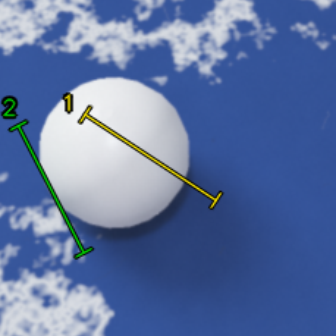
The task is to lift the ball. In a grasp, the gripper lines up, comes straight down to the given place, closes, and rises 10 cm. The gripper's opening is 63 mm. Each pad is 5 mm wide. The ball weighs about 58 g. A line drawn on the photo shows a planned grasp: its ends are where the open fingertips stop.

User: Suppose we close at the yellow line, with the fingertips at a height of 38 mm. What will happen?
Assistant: A finger hits the ball on the way in.
